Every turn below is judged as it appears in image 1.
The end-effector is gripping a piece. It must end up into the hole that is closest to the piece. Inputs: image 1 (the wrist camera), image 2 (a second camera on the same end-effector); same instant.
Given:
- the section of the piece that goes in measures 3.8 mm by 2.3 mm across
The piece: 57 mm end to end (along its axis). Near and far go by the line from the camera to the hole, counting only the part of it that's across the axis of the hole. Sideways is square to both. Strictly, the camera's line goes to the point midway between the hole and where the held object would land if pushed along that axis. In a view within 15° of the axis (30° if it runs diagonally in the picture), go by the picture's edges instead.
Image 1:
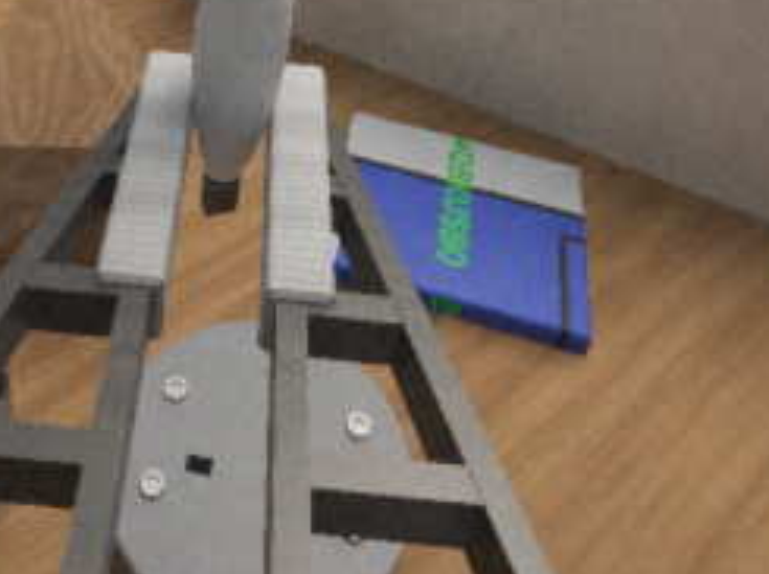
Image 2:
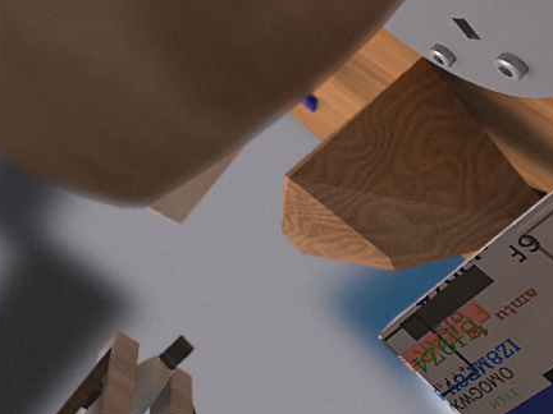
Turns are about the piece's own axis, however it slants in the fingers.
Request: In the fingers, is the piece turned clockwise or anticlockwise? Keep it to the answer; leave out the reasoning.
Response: Anticlockwise

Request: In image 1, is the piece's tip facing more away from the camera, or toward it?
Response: Away
